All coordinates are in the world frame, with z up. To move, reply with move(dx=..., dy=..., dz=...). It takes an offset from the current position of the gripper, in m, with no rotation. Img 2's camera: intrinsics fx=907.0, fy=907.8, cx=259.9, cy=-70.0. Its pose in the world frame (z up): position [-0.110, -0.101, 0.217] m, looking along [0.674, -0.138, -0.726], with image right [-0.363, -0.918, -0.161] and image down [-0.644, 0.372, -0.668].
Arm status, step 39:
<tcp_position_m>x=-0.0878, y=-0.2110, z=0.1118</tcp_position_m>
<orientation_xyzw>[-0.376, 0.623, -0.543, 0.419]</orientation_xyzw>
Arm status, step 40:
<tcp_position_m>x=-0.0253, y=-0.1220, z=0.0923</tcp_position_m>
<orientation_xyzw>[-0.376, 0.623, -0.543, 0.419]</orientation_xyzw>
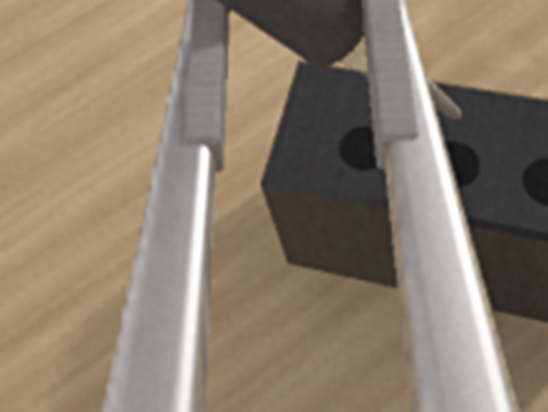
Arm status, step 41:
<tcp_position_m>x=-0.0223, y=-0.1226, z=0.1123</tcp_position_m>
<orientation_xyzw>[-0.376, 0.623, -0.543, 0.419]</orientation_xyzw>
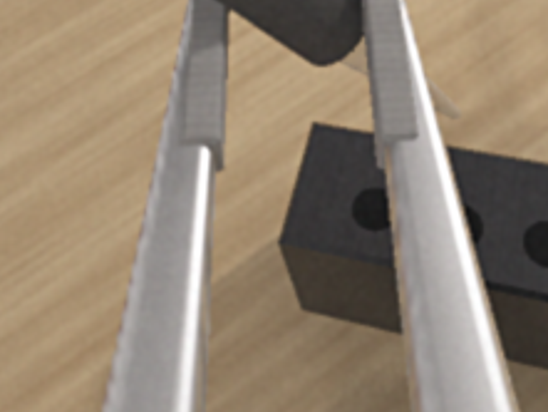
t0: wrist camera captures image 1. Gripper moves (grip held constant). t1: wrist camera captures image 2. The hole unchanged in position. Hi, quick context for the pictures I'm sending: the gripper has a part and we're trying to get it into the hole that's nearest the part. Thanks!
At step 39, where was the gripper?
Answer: x=-0.0878, y=-0.2110, z=0.1118
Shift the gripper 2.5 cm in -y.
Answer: move(dx=0.0000, dy=-0.0250, dz=0.0000)
